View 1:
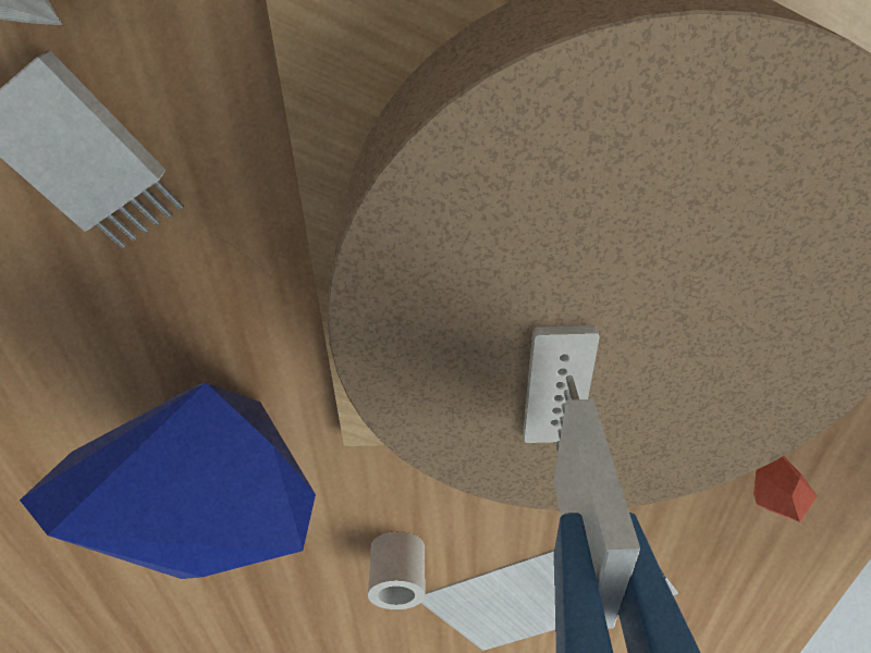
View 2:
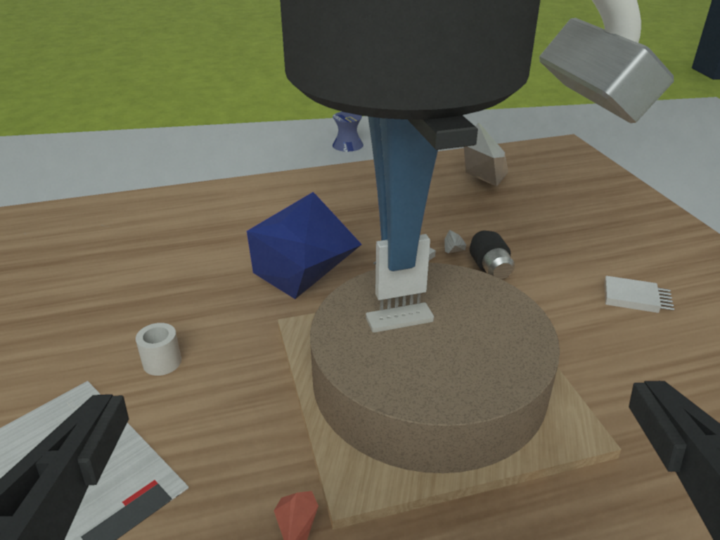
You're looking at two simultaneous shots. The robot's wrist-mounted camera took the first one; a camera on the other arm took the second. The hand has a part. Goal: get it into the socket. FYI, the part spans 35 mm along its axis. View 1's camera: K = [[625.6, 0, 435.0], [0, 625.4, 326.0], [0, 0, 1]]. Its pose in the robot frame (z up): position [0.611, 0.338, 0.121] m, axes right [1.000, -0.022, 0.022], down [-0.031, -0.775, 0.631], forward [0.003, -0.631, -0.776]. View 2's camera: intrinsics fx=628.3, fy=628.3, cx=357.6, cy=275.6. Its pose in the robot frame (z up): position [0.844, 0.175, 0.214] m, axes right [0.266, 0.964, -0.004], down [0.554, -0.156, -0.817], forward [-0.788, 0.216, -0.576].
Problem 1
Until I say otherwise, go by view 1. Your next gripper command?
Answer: It's lined up and straight, so guide it straight in.
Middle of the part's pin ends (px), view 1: (563, 412)
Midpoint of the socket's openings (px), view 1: (559, 392)
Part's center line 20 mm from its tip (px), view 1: (587, 503)
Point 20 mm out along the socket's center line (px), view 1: (580, 477)
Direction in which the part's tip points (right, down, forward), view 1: [-0.03, -0.63, 0.77]
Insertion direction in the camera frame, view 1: [-0.02, -0.63, 0.78]
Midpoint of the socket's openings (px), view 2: (399, 315)
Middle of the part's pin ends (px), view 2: (400, 306)
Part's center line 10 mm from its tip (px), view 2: (401, 288)
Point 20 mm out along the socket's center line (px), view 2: (401, 279)
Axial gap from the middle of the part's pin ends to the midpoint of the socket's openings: 5 mm
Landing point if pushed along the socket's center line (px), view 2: (399, 315)
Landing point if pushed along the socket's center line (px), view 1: (559, 392)
